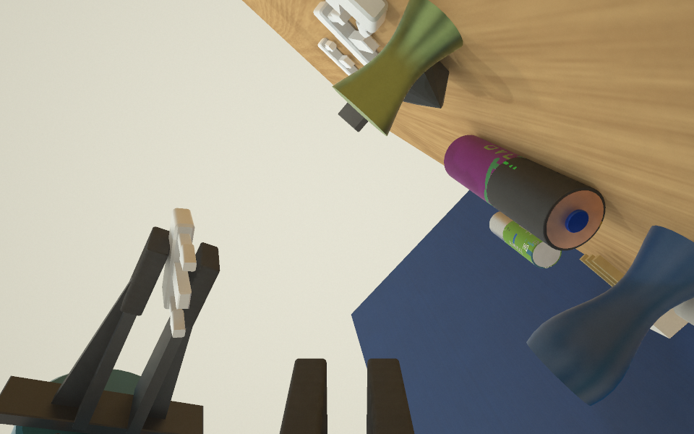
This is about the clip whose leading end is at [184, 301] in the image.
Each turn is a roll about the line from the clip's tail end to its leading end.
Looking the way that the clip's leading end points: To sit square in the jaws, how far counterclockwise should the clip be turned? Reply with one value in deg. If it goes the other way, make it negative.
14.3
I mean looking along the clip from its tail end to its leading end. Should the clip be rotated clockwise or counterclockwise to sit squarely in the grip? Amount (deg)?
14.3° counterclockwise
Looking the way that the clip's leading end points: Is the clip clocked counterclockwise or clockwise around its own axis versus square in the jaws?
clockwise
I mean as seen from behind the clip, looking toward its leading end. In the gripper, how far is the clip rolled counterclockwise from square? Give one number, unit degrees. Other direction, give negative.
-14.3
